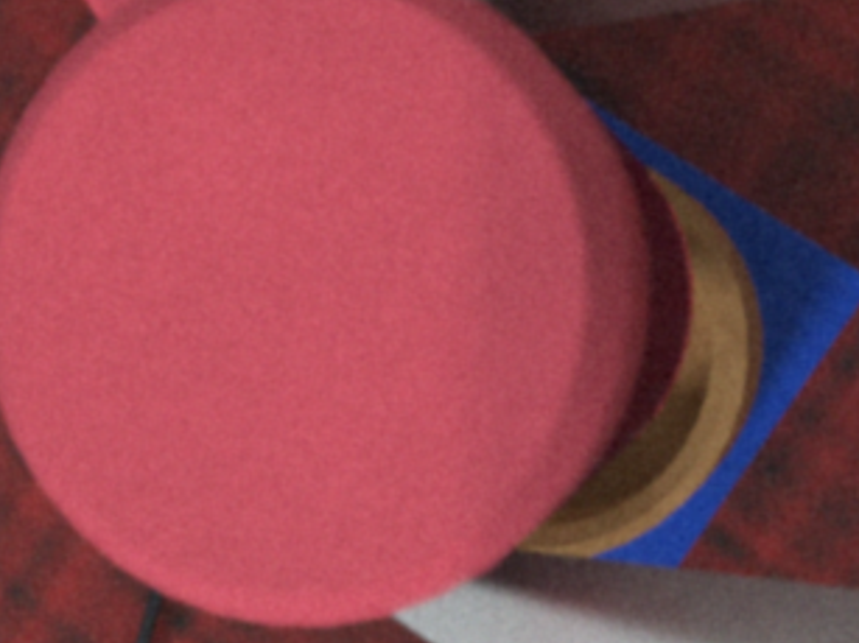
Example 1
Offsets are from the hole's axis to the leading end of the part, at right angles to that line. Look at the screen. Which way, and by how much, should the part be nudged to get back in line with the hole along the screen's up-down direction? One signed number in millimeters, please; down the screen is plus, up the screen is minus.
+4.9 mm
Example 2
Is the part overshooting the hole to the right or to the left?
right
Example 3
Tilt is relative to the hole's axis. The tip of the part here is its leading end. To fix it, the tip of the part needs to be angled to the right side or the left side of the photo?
It needs to be angled to the right side.
